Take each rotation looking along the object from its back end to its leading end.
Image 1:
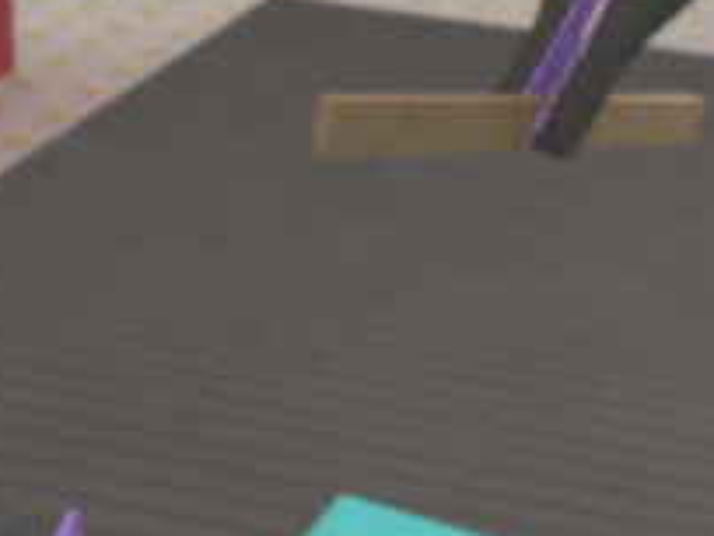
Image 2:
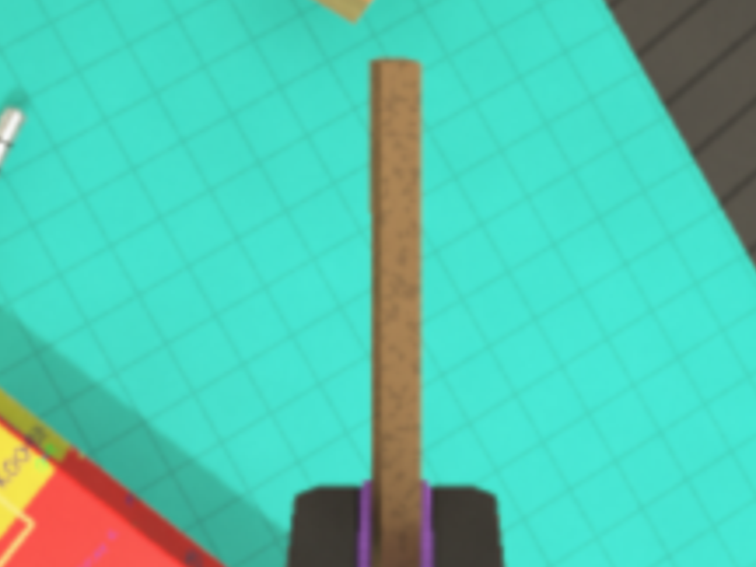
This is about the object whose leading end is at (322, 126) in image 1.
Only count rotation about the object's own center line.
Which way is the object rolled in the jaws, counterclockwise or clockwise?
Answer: clockwise
